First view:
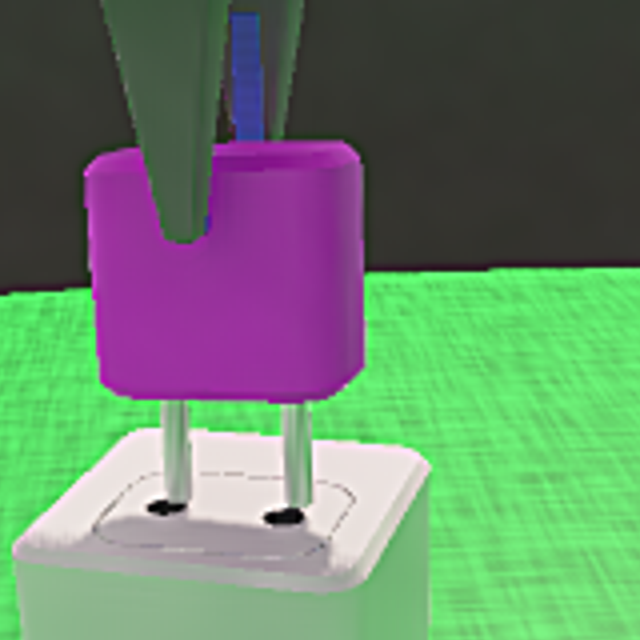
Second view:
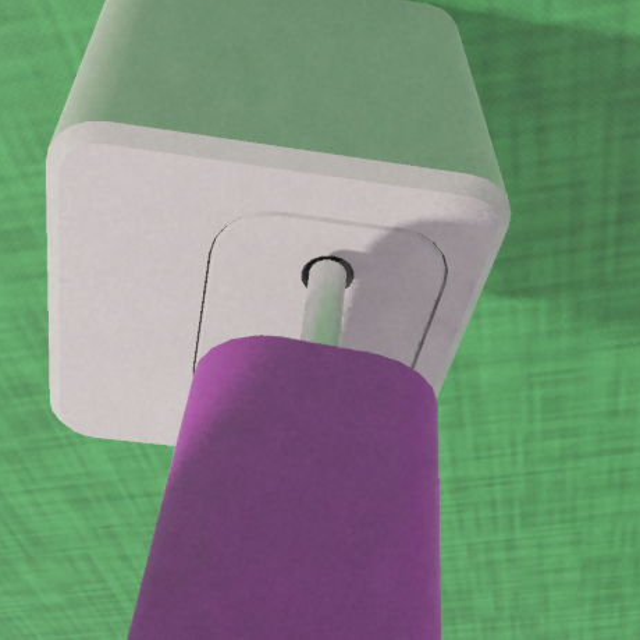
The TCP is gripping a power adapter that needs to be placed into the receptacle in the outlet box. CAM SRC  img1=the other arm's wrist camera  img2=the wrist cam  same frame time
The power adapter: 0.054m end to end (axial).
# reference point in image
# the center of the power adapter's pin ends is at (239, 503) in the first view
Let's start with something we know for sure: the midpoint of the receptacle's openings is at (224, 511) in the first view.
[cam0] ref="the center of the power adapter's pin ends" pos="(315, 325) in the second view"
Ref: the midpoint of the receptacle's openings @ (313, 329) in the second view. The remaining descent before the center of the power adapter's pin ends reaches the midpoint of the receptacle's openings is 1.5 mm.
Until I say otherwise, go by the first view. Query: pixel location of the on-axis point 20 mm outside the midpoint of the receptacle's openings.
(218, 388)
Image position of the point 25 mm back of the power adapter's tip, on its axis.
(231, 342)
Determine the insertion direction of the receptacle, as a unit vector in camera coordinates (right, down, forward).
[0.03, 0.87, 0.49]
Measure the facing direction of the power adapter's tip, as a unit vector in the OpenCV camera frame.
[0.03, 0.92, 0.40]
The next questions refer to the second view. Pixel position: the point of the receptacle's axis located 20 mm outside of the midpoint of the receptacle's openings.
(315, 456)
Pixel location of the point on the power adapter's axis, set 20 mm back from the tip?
(299, 456)
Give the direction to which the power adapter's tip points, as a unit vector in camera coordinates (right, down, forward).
[0.10, -0.66, 0.74]
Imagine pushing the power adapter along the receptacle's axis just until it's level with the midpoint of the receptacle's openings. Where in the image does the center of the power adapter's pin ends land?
(315, 316)
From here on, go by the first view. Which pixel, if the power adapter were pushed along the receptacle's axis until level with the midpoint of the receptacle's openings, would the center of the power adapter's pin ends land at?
(239, 512)
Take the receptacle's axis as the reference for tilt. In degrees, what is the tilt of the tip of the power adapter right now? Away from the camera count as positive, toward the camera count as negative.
-6°
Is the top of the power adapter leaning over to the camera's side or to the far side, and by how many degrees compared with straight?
To the far side, 6 degrees.
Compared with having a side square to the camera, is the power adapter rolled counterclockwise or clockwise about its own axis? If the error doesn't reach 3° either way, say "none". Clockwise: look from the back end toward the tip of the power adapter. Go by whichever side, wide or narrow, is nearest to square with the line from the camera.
clockwise
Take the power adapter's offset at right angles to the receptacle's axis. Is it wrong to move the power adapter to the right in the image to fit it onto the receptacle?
Yes
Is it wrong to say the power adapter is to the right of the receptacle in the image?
No
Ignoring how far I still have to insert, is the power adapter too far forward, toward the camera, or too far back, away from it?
It's too far forward.
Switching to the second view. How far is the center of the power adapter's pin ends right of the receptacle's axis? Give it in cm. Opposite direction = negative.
0.03
